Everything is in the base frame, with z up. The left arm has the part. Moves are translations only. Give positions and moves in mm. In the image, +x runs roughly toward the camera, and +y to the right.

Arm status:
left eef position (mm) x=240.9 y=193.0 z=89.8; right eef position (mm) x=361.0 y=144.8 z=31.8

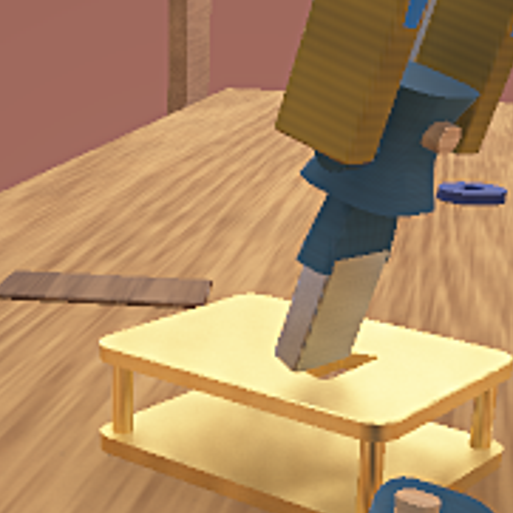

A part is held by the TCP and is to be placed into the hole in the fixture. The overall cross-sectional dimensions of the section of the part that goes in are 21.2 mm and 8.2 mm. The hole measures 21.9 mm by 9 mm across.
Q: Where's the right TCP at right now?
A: x=361.0 y=144.8 z=31.8
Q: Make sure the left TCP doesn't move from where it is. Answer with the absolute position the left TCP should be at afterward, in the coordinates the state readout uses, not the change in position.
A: x=240.9 y=193.0 z=89.8
